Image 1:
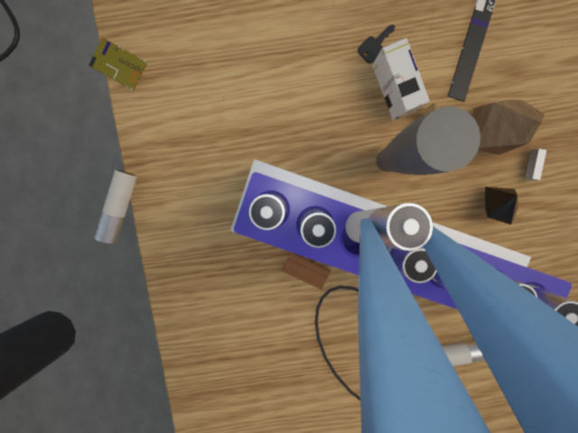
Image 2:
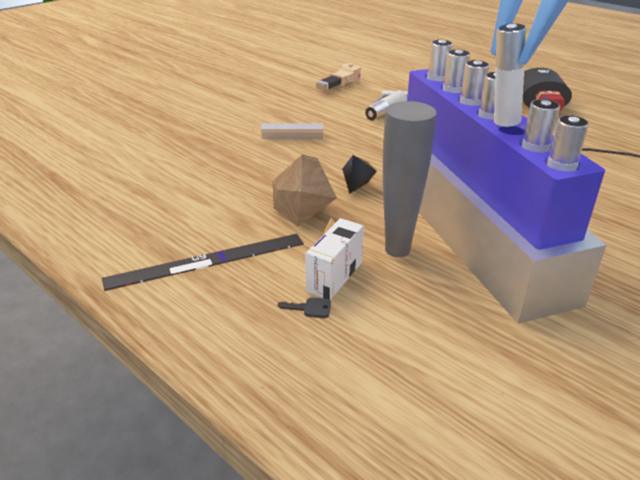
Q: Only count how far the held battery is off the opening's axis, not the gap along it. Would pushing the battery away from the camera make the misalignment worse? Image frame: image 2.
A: No

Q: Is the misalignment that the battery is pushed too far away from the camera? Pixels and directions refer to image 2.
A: No

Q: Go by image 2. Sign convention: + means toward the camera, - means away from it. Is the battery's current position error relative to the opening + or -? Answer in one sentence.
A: The error is +.

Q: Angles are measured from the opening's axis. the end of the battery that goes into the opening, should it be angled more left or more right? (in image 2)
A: left

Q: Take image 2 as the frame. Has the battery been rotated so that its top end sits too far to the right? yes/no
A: no

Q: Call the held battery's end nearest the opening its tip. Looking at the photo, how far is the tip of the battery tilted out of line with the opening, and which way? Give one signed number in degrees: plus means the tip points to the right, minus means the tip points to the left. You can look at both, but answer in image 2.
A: 8°

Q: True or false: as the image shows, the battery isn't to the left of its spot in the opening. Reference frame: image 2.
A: False
